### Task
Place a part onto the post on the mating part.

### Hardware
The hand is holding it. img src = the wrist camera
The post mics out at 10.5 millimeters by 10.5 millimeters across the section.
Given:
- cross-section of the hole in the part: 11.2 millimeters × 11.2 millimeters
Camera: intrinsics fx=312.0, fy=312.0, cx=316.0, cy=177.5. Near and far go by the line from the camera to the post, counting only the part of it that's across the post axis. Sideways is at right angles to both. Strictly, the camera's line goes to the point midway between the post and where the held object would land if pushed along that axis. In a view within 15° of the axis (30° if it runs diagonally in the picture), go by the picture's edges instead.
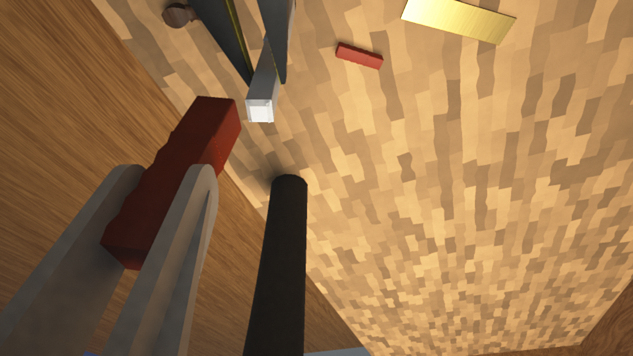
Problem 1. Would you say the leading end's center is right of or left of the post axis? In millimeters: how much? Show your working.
Leading end at (220,113), post at (259,113)
Gap along the axis ≈ 2.0 mm
Pushed straight on, it lands at (221,110)
Its miss has a component of 36.8 px left
Scale that way ≈ 2.61 px/mm
Offset = 36.8 / 2.61 = 14.1 mm
=> Left, 14.1 mm

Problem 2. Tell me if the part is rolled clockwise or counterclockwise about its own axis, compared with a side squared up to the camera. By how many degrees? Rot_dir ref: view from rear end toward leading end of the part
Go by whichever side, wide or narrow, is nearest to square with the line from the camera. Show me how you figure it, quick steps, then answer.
Across its leading end, its midline runs from (201,111) to (238,114)
Square to the camera, that would run from (202,102) to (237,123)
So it's rolled about 35° counterclockwise
=> Counterclockwise, 35°

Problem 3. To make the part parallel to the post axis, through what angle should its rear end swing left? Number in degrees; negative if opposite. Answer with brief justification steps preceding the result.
Leading end at (220,113)
50 mm back along its center line: (159,219)
If it were straight, that would be at (179,209)
The difference has a component of 18.0 px left
At about 3.79 px/mm, that's 18.0 / 3.79 = 4.7 mm
Its rear end leans asin(4.7 / 50) = 5° that way, so its leading end points right
=> -5

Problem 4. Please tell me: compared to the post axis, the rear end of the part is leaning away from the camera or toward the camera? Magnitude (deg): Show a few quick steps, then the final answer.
Leading end at (220,113)
50 mm back along its center line: (159,219)
If it were straight, that would be at (179,209)
The difference has a component of 17.3 px away from the camera
At about 2.12 px/mm, that's 17.3 / 2.12 = 8.2 mm
Its rear end leans asin(8.2 / 50) = 9° that way, so its leading end points toward the camera
=> Away, 9°

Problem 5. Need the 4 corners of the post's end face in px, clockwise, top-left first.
(246,103), (268,103), (271,122), (249,122)

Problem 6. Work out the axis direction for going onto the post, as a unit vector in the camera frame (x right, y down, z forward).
[0.00, -0.69, 0.73]

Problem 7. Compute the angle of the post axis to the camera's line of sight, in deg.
33°

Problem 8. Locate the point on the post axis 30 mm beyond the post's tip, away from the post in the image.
(246,161)

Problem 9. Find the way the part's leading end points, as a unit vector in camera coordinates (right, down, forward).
[0.15, -0.75, 0.64]

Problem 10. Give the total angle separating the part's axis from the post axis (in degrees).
11°
